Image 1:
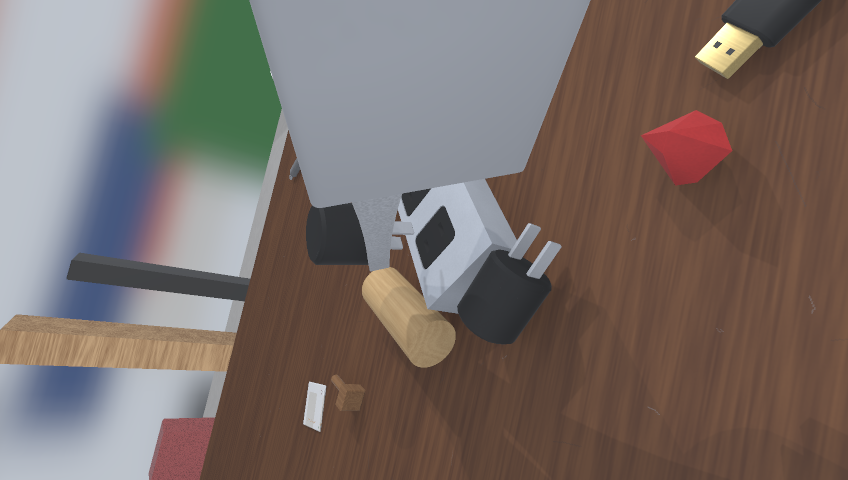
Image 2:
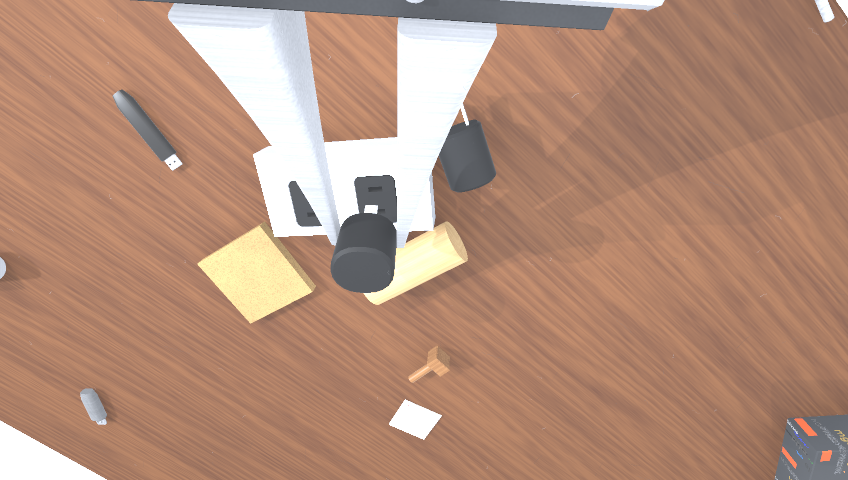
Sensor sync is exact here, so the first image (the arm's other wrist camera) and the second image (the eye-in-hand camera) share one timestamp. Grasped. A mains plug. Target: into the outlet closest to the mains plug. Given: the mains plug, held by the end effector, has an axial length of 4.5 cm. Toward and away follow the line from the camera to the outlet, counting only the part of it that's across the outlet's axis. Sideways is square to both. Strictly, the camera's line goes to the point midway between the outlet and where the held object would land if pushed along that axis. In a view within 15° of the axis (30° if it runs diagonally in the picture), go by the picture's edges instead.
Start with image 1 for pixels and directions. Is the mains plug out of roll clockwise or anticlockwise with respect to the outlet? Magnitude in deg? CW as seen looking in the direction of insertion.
9° clockwise
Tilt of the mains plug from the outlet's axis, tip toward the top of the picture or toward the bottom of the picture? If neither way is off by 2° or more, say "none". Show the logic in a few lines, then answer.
Tip at (407, 236)
30 mm back along its center line: (347, 233)
If it were straight, that would be at (350, 221)
The difference has a component of 12.7 px toward the bottom of the picture
At about 2.27 px/mm, that's 12.7 / 2.27 = 5.6 mm
Its rear end leans asin(5.6 / 30) = 11° that way, so its tip points toward the top of the picture
Final answer: up
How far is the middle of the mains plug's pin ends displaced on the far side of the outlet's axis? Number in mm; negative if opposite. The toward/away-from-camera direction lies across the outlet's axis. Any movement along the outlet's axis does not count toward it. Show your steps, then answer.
Image 1: tip at (407, 236), outlet at (433, 237)
Image 2: tip at (371, 216), outlet at (376, 200)
Let g be the gap along the axis, d the offset away from image 1's camera, and s the offset downward in image 1
s ≈ 2.6 mm
In image 1 it looks 12.5 mm out along the axis: 0.82 g + 0.57 d = 12.5
In image 2 it looks 8.4 mm out along the axis: 0.4 g + 0.89 d + 0.24 s = 8.4
Solving: g = 13.3 mm, d = 2.7 mm
Final answer: 2.7
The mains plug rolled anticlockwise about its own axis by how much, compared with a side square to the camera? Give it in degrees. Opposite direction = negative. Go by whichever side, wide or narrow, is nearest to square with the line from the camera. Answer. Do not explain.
34
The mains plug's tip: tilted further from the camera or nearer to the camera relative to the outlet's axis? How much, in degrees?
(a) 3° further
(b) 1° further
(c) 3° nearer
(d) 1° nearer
c
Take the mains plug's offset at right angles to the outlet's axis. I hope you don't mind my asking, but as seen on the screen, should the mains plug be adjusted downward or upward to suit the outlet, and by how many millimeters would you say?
Upward, 2.6 mm
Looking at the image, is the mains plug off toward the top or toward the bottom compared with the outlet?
It's off toward the bottom of the image.
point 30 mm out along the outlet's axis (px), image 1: (381, 223)
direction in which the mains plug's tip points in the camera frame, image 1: [0.86, 0.04, 0.51]
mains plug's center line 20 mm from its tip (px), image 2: (368, 238)
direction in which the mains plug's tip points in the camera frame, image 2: [0.00, -0.56, 0.83]
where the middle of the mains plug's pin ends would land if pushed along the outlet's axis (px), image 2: (376, 207)
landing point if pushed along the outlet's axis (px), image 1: (429, 241)
